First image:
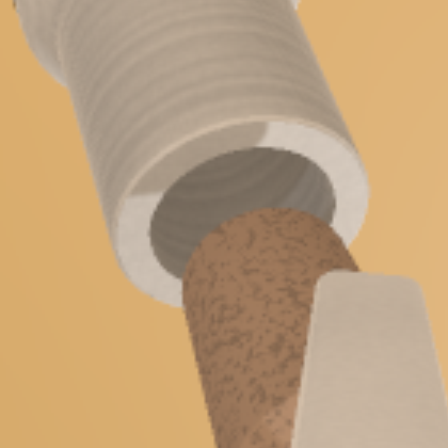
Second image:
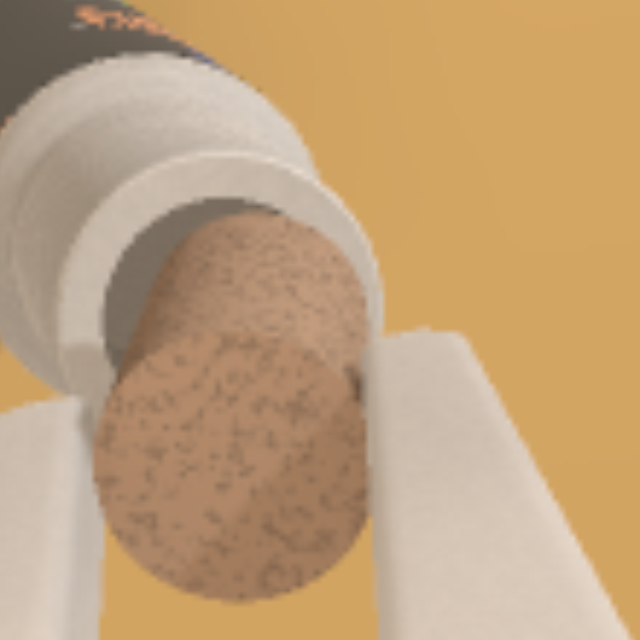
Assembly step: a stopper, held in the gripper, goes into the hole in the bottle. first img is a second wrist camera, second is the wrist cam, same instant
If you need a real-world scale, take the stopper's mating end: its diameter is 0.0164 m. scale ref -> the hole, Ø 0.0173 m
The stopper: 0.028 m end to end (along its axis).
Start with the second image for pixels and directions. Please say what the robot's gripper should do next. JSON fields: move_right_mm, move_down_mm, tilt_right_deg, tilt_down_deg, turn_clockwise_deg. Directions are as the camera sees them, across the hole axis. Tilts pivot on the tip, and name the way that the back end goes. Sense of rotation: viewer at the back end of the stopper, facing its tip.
{"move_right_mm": -1.4, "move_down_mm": 1.1, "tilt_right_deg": 13, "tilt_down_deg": -7, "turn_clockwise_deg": 0}
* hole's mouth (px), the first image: (243, 220)
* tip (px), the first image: (267, 283)
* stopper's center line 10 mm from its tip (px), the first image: (291, 344)
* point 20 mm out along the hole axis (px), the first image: (302, 384)
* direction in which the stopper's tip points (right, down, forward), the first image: [-0.26, -0.48, 0.84]
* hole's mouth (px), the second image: (221, 316)
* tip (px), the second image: (257, 318)
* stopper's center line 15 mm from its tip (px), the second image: (246, 392)
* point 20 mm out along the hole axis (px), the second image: (273, 374)
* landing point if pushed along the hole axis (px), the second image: (241, 301)
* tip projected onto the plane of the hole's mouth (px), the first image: (249, 233)

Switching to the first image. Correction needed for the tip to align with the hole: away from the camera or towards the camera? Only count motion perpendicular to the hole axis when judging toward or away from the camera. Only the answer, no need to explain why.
towards

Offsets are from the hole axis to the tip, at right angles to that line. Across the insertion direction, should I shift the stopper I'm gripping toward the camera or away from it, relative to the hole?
I should shift it toward the camera.
